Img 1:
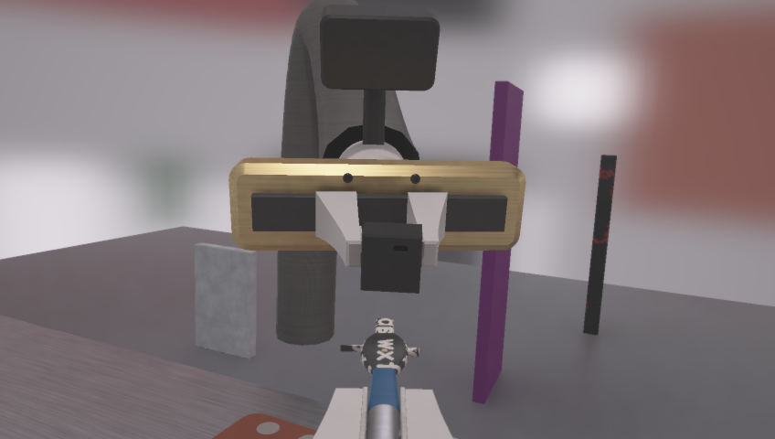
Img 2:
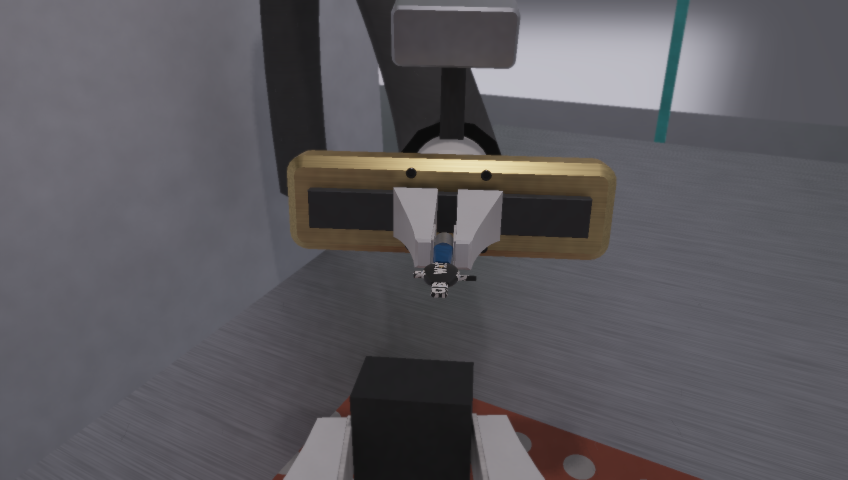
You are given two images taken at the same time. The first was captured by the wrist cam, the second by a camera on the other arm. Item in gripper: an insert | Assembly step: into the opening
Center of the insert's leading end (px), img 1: (384, 320)
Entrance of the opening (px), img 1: (400, 248)
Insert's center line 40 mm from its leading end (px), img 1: (383, 412)
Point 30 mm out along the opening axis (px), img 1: (398, 281)
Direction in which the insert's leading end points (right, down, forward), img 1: [0.01, -0.31, 0.95]
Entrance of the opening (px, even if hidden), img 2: (404, 376)
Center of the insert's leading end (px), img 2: (438, 295)
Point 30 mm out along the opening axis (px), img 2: (420, 314)
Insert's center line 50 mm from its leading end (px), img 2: (444, 242)
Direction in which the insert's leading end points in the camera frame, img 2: [-0.07, 0.30, -0.95]
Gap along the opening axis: 50.2 mm
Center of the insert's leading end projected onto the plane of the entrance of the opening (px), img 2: (418, 390)
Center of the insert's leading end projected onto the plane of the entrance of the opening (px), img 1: (392, 256)

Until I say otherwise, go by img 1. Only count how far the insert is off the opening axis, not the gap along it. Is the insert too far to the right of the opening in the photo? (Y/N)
N

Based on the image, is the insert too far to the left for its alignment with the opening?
Yes

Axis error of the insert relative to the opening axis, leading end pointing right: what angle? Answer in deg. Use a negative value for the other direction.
-2.8

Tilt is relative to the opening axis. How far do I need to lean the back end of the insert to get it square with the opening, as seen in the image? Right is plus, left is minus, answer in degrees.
-2.8°

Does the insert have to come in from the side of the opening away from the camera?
Yes

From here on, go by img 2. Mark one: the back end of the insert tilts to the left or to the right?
left

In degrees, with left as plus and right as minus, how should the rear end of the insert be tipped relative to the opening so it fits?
-2.5°
